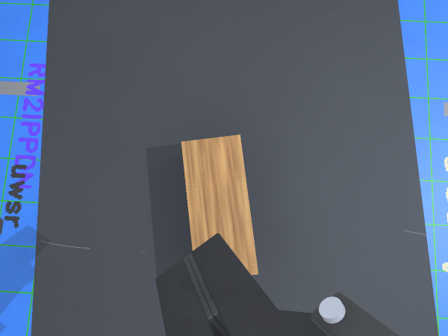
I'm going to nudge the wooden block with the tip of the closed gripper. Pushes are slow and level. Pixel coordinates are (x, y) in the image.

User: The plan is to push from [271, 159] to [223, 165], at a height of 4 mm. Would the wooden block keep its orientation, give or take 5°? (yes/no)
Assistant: no
